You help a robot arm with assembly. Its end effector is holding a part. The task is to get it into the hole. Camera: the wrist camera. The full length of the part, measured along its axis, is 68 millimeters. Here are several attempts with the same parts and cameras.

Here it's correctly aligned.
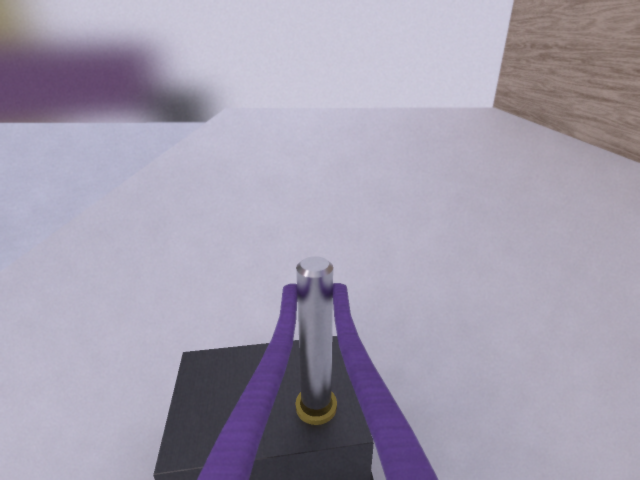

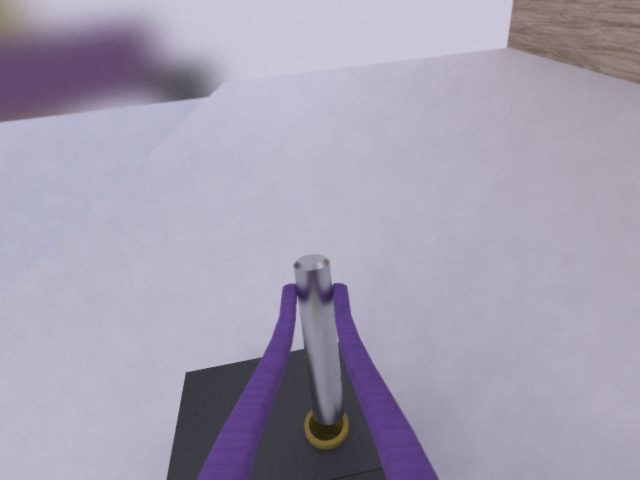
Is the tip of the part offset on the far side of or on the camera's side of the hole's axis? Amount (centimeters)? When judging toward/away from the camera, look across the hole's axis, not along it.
0.22 cm to the far side
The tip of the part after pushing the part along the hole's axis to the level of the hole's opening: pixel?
(329, 417)

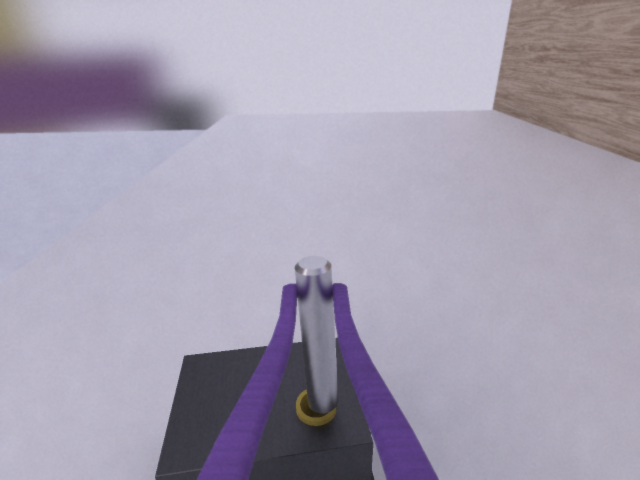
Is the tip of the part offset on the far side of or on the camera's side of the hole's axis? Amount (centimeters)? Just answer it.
0.31 cm to the camera's side
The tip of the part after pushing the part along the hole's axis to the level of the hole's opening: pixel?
(323, 409)

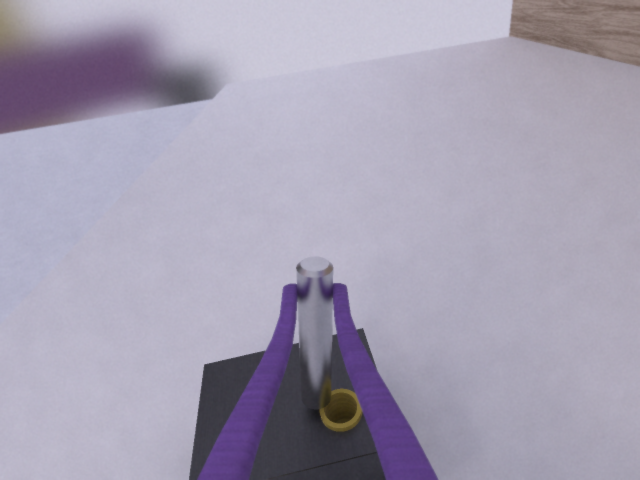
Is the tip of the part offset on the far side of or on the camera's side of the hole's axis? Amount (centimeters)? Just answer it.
0.62 cm to the far side
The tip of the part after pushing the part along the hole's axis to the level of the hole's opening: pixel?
(316, 400)

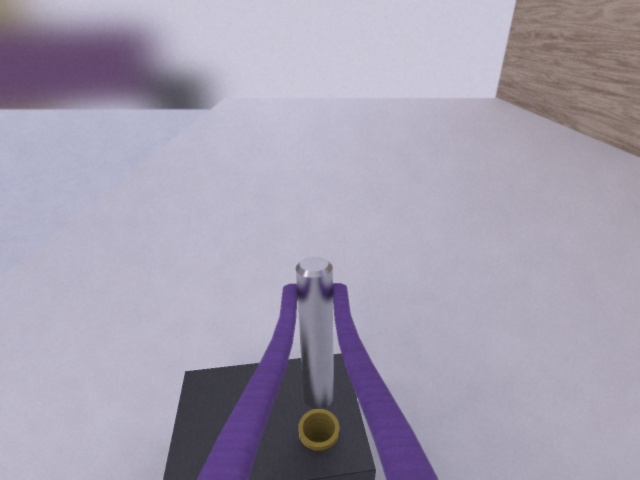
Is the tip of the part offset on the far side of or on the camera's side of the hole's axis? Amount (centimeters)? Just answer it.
0.50 cm to the far side
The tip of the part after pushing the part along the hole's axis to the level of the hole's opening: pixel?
(318, 416)

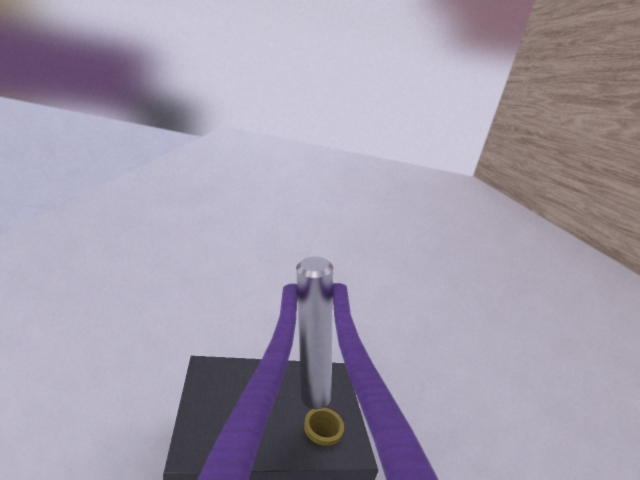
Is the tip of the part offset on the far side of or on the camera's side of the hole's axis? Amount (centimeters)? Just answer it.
0.13 cm to the camera's side
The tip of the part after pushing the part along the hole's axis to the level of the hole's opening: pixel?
(310, 421)

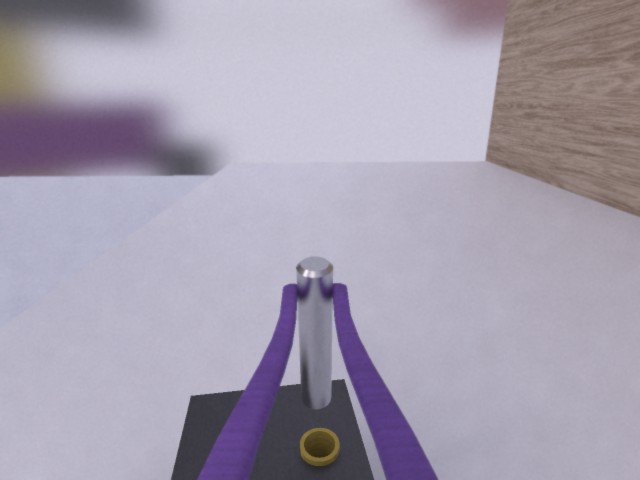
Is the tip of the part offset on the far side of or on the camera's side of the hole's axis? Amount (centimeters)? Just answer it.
0.12 cm to the far side
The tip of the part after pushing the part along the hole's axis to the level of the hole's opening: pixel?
(316, 441)

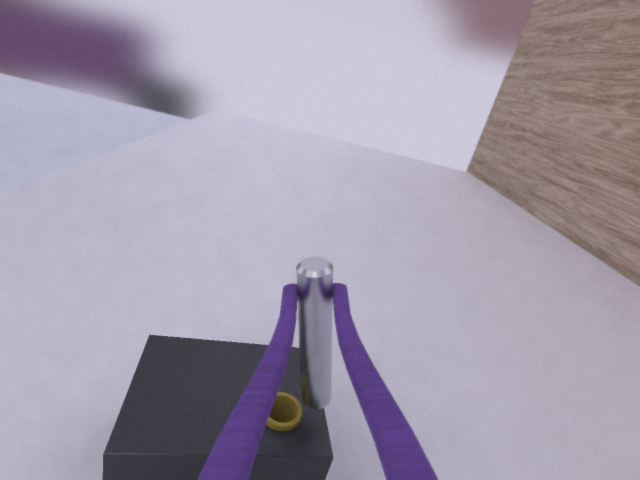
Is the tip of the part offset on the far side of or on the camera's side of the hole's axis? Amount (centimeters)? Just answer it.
0.42 cm to the far side
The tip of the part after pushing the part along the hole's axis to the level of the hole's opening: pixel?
(312, 410)
